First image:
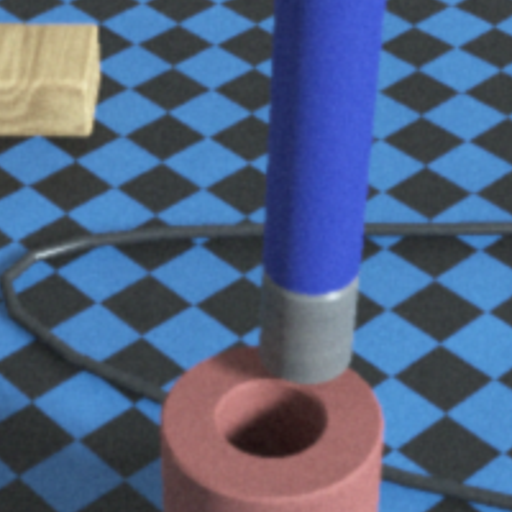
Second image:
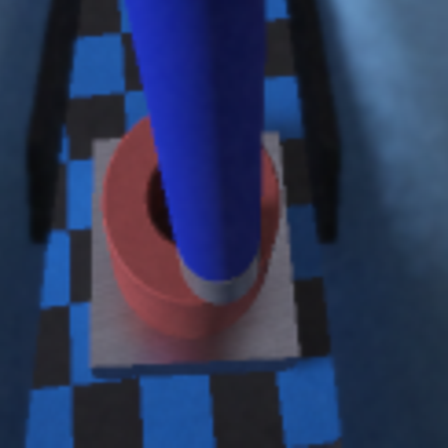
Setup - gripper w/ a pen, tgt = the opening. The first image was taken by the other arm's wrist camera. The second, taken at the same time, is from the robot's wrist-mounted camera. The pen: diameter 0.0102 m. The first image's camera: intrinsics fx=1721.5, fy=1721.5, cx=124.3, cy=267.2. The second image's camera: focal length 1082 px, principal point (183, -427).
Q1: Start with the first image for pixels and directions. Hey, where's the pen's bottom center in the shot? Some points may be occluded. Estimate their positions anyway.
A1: (304, 357)
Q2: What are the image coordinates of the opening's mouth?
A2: (271, 417)
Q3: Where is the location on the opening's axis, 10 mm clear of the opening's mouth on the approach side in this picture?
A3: (272, 348)
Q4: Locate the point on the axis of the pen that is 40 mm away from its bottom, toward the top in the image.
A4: (325, 57)
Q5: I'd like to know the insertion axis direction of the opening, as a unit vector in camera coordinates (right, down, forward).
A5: [0.04, 0.77, 0.64]
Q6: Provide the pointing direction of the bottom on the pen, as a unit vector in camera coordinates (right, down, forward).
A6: [0.02, 0.75, 0.67]
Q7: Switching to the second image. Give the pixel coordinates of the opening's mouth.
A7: (191, 197)
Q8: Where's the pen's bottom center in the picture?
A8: (220, 258)
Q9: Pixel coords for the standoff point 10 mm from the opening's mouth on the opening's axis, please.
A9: (191, 176)
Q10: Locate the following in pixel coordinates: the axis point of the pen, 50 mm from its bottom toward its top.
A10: (209, 138)
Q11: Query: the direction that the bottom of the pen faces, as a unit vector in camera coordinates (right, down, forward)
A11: [0.04, 0.69, 0.72]
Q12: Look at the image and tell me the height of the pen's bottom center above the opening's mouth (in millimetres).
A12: 2 mm
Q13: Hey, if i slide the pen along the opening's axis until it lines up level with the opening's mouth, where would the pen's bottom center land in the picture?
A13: (219, 262)
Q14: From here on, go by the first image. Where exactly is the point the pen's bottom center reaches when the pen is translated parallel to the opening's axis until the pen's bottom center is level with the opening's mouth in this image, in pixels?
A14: (304, 370)
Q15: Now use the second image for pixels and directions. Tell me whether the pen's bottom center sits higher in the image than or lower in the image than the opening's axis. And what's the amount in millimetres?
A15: lower, 8 mm
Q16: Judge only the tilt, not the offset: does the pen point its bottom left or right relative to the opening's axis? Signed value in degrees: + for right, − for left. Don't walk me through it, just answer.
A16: 3
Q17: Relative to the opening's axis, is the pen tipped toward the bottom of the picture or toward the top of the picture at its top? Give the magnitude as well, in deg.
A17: 0 degrees
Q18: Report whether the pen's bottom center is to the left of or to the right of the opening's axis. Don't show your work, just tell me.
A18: right
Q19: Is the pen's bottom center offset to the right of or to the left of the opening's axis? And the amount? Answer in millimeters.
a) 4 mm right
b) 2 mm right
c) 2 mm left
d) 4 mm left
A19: a
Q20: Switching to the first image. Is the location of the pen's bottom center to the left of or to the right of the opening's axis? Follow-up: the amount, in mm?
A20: right, 3 mm
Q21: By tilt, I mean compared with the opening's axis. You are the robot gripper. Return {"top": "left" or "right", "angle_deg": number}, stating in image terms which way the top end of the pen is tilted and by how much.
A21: {"top": "right", "angle_deg": 2}
